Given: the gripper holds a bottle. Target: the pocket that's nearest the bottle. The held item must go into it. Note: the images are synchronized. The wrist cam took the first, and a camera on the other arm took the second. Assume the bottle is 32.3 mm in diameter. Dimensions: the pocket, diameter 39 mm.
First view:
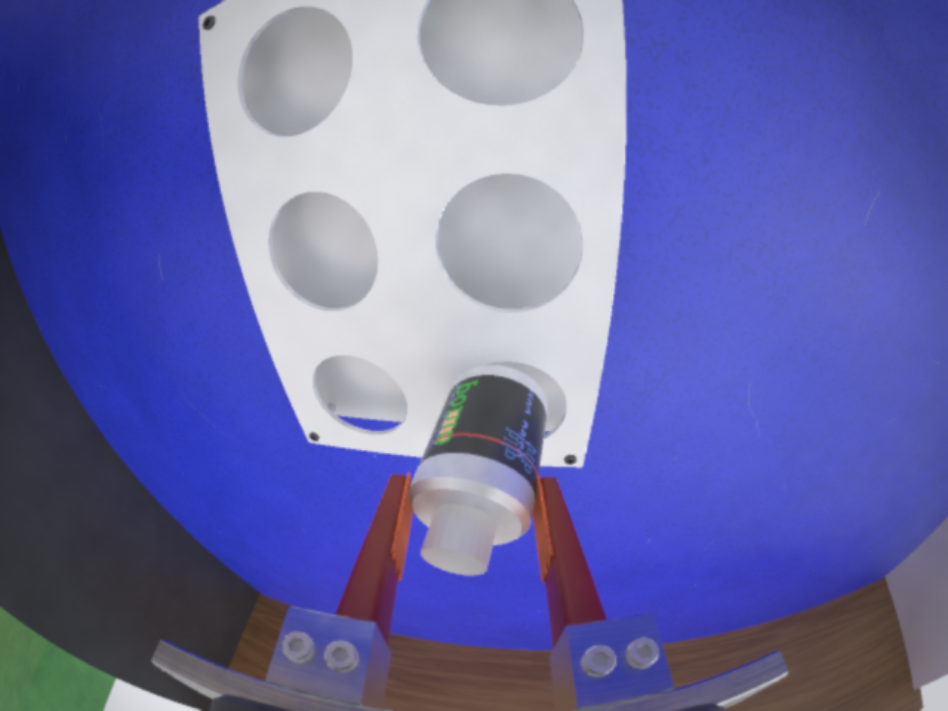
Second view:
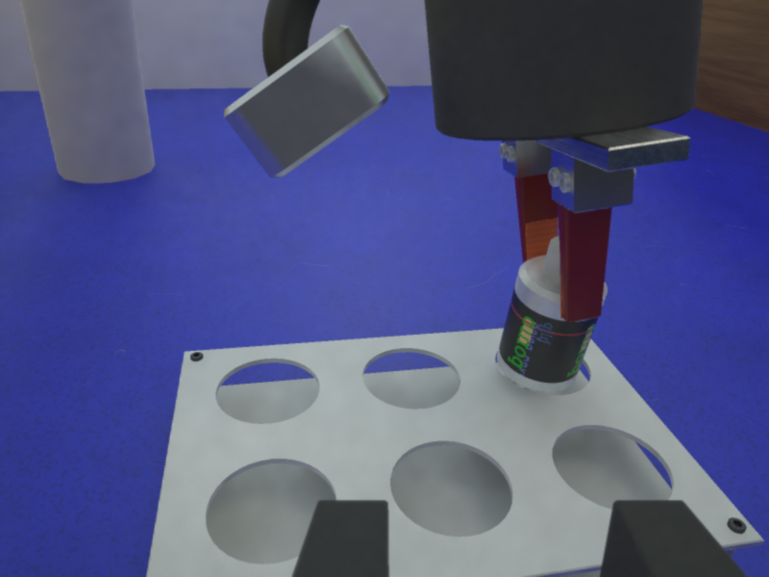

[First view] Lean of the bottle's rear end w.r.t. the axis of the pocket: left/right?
Left
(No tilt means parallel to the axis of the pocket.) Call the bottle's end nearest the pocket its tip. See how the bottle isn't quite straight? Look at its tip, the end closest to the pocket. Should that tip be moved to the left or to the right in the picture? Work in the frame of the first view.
Left
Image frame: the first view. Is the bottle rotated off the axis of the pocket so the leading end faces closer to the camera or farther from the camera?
Closer
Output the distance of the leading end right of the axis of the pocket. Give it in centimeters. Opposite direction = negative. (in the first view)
-0.37
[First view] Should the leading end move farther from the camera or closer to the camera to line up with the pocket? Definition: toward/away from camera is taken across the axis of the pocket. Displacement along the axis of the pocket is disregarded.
Farther
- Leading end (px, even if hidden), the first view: [499, 400]
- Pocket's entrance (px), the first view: [509, 408]
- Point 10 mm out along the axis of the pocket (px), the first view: [507, 429]
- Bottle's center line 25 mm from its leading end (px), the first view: [483, 459]
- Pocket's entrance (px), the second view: [542, 365]
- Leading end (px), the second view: [535, 367]
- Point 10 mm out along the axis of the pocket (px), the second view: [546, 345]
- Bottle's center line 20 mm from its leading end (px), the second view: [547, 329]
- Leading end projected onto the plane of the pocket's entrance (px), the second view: [534, 370]
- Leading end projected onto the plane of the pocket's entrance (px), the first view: [499, 397]
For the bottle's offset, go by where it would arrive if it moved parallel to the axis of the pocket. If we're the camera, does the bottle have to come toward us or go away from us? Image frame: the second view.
away from us
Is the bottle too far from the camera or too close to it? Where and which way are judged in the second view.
Too close to the camera, by 5.3 mm.
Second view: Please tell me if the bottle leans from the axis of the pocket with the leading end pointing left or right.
Left
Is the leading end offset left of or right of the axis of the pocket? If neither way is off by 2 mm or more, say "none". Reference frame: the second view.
Left
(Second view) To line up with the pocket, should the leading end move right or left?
Right
